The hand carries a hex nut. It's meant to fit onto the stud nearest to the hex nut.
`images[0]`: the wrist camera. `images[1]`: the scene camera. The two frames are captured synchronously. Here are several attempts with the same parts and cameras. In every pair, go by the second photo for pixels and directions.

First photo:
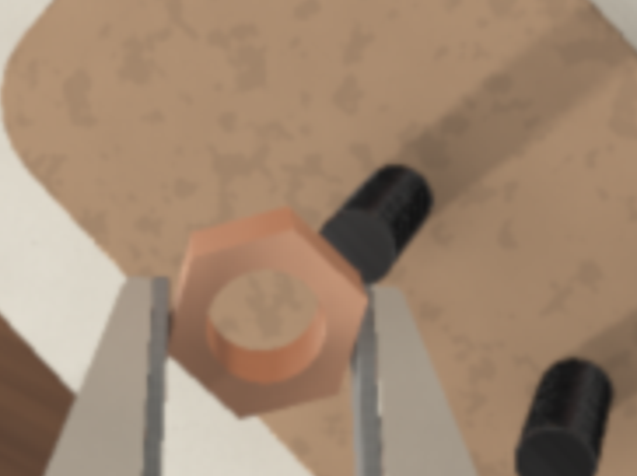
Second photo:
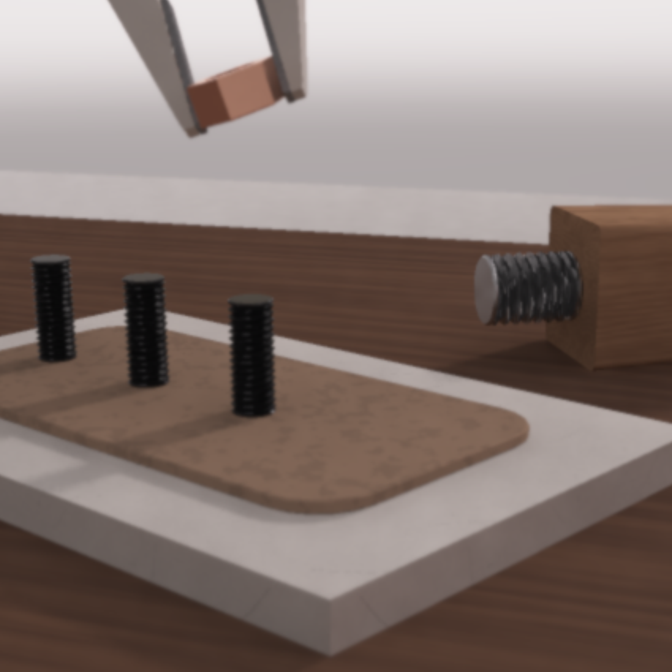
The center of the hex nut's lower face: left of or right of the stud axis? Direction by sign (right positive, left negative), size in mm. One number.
-0.2
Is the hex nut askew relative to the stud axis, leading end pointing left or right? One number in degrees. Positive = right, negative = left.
+19

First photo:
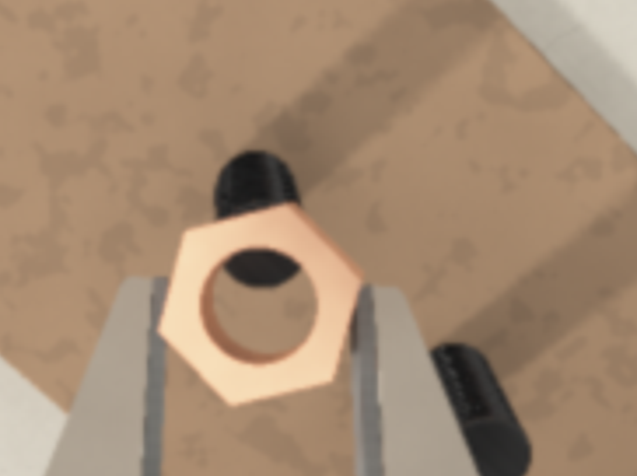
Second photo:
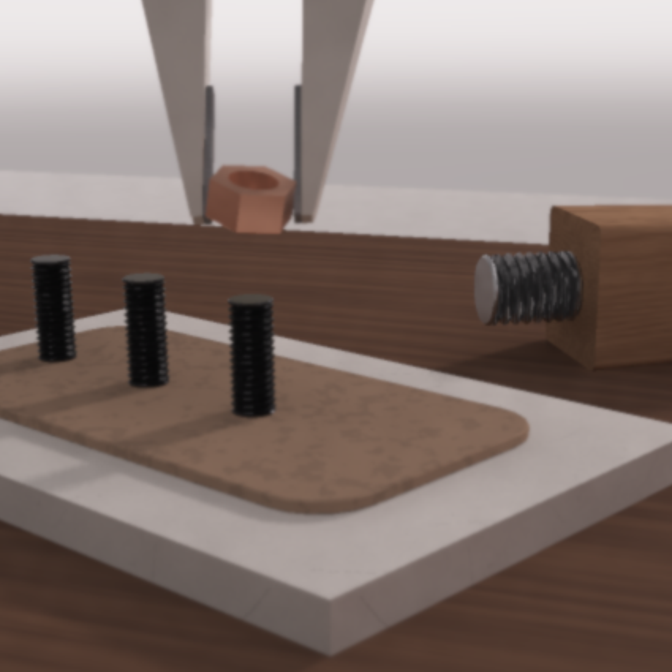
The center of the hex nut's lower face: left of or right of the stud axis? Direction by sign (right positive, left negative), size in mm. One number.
+0.1
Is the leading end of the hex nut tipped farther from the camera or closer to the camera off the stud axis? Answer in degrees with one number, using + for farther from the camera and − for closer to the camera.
+13
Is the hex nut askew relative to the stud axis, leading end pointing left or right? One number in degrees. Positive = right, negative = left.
-8

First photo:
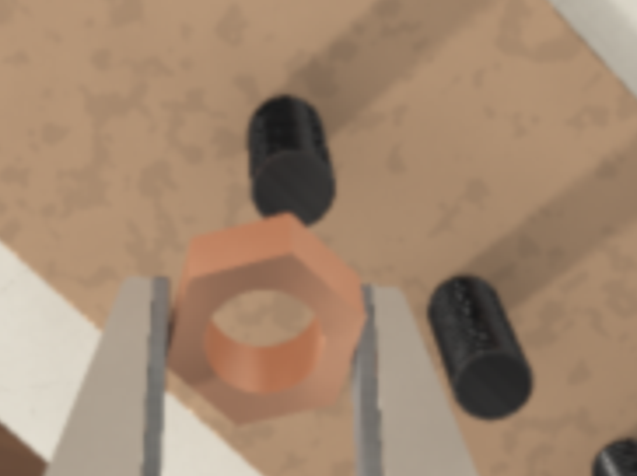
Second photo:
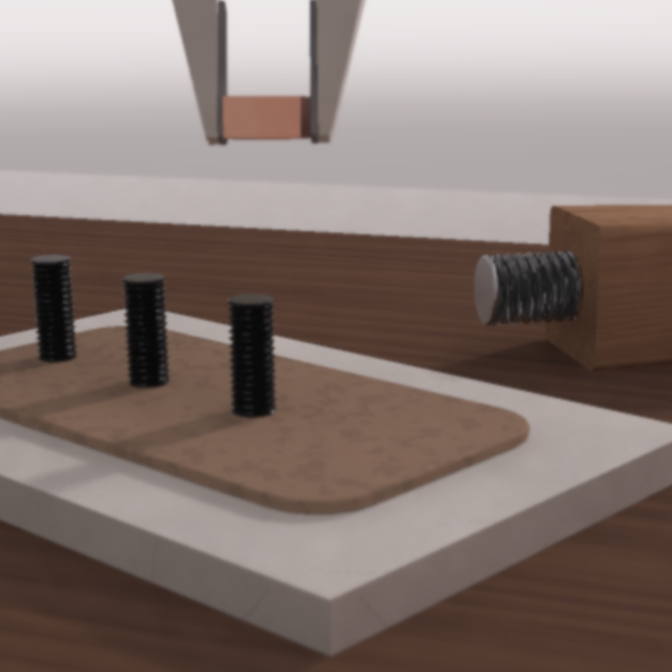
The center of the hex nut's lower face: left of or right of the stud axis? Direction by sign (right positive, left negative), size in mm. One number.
+3.5
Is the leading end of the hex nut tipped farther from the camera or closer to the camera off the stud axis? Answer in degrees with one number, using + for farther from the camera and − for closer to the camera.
-6
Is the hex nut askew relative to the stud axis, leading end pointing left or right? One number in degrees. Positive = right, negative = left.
-1
